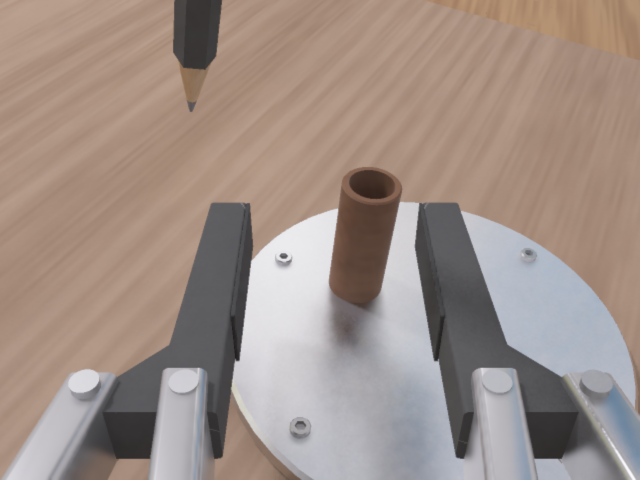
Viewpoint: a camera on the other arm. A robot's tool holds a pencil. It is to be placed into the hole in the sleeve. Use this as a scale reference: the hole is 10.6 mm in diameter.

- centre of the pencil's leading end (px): [191, 110]
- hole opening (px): [372, 184]
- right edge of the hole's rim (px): [395, 185]
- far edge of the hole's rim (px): [370, 170]
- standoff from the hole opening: 10.0 mm
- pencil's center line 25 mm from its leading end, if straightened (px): [186, 2]
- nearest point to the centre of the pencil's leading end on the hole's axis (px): [378, 147]
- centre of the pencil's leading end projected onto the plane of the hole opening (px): [192, 147]
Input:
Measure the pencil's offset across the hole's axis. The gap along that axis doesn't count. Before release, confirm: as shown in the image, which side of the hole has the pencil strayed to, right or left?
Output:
Left
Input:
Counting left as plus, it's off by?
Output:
41.3 mm
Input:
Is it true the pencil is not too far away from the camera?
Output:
No
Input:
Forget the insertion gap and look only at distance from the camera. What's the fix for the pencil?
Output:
Move it toward the camera.
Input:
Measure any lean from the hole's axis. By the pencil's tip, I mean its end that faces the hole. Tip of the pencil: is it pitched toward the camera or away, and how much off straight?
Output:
Away, 19.6°
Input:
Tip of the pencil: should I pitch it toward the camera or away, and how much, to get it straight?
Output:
Toward, 19.6°
